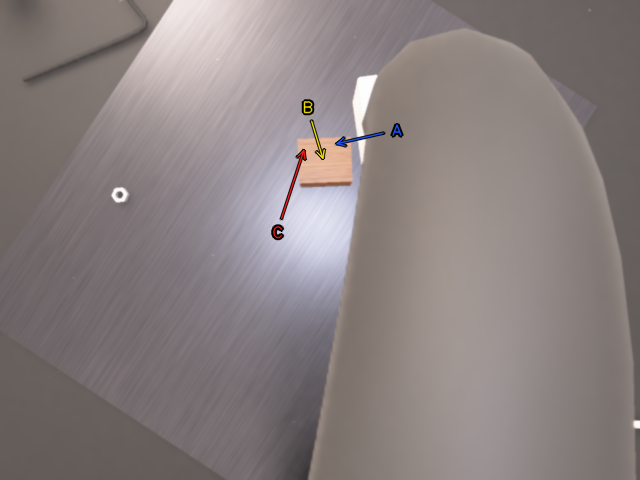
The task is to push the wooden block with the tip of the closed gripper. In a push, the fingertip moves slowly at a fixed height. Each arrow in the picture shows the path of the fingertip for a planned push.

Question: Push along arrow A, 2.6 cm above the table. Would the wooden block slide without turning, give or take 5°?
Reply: No.

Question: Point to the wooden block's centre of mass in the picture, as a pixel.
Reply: [324, 163]
